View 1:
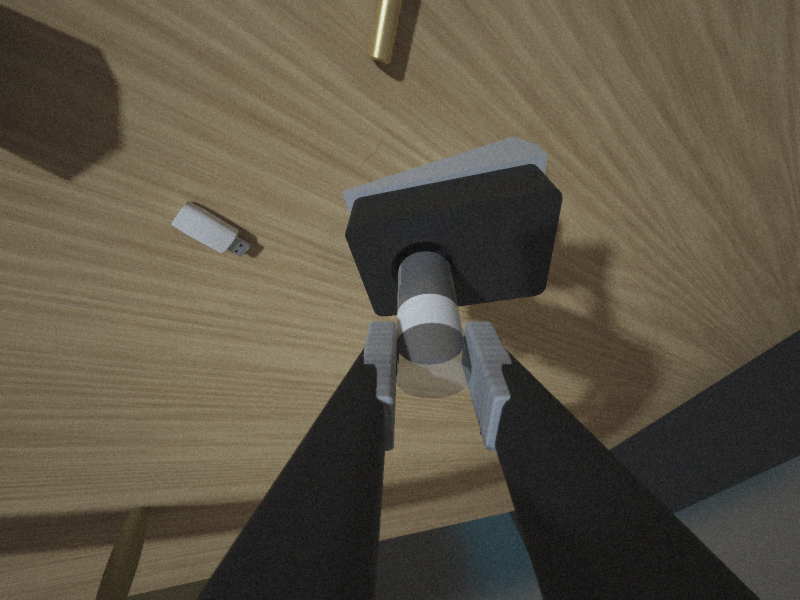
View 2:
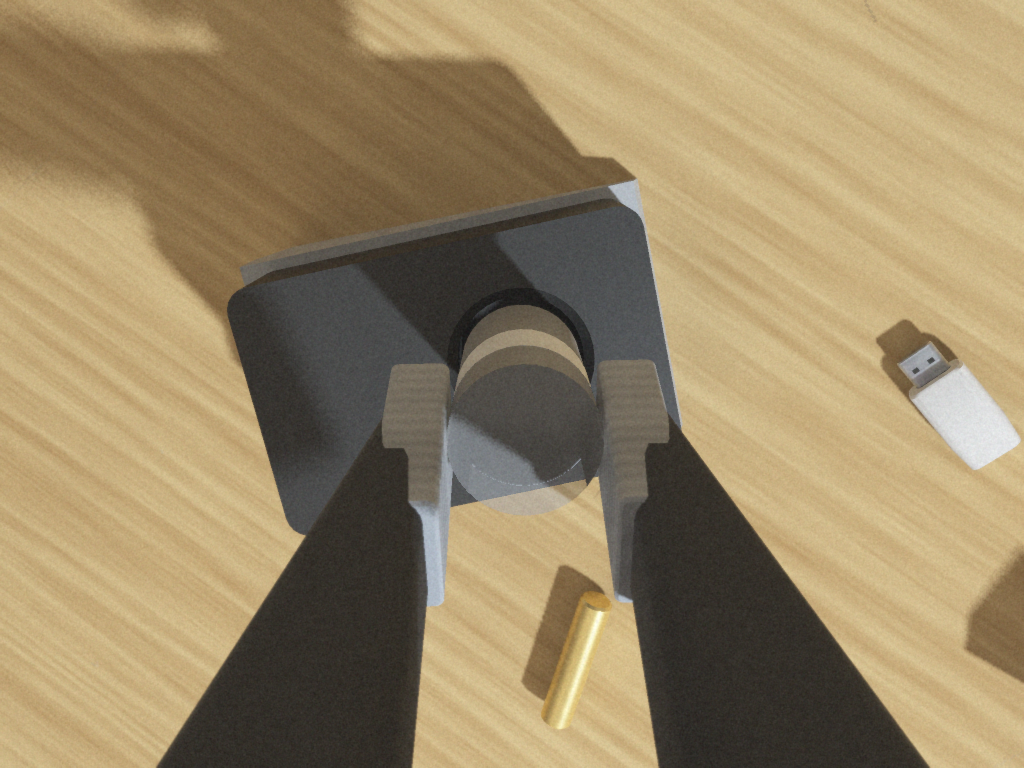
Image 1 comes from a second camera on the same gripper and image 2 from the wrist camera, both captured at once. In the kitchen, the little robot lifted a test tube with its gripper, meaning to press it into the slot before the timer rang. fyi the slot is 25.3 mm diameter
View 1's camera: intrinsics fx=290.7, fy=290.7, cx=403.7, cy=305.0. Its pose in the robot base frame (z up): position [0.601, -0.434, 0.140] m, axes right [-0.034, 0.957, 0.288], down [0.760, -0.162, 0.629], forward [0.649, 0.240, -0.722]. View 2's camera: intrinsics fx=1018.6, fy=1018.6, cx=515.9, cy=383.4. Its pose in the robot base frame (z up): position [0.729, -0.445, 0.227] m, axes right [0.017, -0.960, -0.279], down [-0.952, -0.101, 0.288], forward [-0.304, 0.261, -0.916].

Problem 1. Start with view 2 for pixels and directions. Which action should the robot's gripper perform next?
It's lined up and straight, so guide it straight in.
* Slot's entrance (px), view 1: (424, 270)
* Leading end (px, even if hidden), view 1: (424, 272)
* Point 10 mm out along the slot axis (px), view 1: (425, 284)
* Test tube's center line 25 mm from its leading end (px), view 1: (427, 313)
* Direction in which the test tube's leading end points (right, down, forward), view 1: [0.00, -0.70, 0.71]
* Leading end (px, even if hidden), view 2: (520, 361)
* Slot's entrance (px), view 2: (520, 361)
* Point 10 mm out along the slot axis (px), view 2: (521, 372)
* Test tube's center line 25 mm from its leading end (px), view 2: (522, 392)
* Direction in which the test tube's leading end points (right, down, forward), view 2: [-0.01, -0.24, 0.97]
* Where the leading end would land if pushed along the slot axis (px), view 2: (520, 360)
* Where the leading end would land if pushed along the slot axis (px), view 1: (424, 270)
